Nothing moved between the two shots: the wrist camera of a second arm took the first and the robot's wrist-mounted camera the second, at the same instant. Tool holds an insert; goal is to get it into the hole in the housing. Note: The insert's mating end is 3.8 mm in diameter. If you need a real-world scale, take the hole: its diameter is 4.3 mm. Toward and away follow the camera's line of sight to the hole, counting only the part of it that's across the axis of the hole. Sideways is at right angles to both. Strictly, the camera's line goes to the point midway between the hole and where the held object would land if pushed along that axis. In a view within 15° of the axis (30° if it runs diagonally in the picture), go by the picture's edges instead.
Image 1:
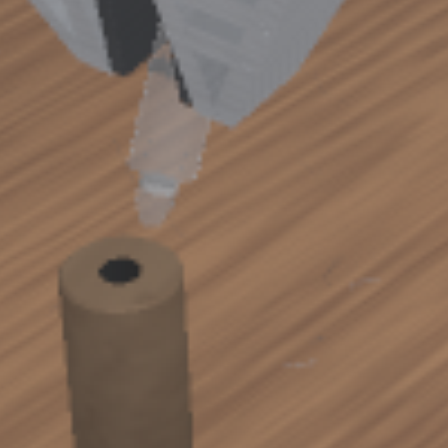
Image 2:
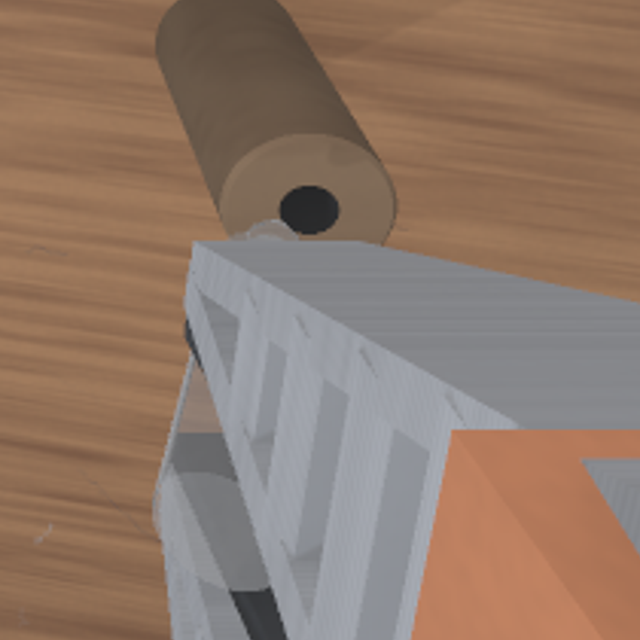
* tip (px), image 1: x=149, y=223
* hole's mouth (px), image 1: x=120, y=270
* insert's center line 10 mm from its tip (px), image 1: x=171, y=130
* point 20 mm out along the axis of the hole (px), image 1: x=107, y=102
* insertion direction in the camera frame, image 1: [0.00, 0.80, 0.60]
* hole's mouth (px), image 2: x=309, y=210
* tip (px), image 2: x=277, y=230
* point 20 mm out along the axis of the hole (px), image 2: x=414, y=419
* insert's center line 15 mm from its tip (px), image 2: x=252, y=361
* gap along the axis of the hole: 4 mm
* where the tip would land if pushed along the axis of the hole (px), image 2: x=261, y=194
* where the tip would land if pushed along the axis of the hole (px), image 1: x=151, y=257
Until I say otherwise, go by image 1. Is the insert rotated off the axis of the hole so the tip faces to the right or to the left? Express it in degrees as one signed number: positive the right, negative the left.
-15.9
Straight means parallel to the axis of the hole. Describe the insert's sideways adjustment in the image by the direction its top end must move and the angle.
Left, 15.9°
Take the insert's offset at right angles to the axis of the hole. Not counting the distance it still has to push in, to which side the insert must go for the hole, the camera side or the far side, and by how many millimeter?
To the camera side, 2 mm.
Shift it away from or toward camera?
Toward
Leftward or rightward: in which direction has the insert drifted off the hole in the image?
Rightward
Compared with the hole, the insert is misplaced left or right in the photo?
Right
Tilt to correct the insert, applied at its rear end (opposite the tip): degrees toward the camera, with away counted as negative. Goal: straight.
14.4°
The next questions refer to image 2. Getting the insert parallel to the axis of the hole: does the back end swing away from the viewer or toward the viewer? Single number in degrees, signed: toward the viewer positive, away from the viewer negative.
-11.7
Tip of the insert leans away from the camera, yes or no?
Yes
